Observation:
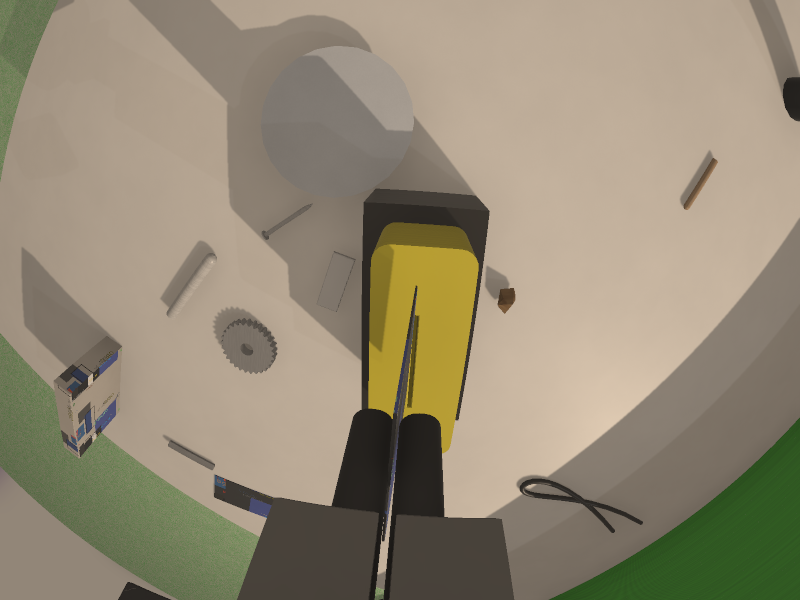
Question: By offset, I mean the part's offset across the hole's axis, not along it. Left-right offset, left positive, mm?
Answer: 1.3 mm
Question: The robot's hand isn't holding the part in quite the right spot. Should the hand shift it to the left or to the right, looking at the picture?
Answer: It should shift it to the right.
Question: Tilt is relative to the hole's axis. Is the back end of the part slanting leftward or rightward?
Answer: It slants leftward.
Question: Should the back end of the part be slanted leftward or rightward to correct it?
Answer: It should be slanted rightward.
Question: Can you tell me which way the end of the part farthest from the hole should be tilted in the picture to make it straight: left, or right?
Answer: Right
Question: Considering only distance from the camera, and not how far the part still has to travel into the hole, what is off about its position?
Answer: It is too close to the camera
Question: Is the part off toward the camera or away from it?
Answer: toward
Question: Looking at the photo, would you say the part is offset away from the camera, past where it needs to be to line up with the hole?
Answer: No
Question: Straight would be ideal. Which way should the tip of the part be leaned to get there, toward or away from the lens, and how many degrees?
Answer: Toward the lens, 2°
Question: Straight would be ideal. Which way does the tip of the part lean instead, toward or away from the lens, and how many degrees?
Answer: Away from the lens, 2°
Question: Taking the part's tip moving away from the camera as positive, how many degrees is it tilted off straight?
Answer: 2°
